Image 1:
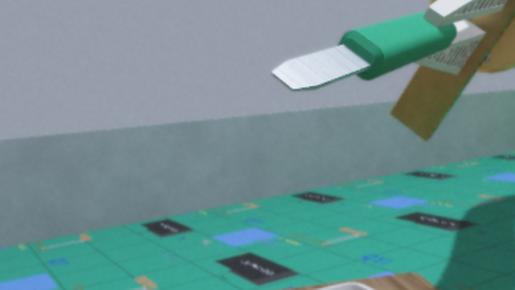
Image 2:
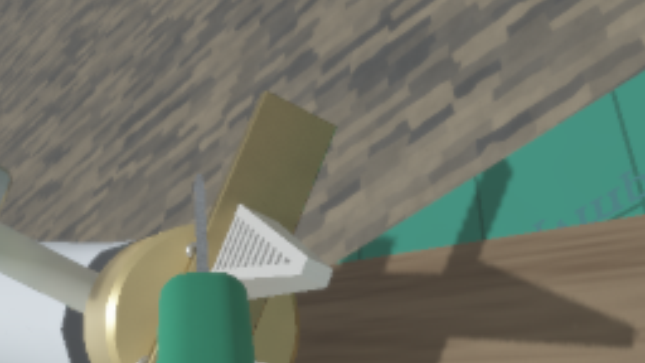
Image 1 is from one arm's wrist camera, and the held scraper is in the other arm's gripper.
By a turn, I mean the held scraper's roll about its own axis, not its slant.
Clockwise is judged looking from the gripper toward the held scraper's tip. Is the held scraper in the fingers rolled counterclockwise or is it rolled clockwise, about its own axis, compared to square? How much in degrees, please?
0.0 degrees
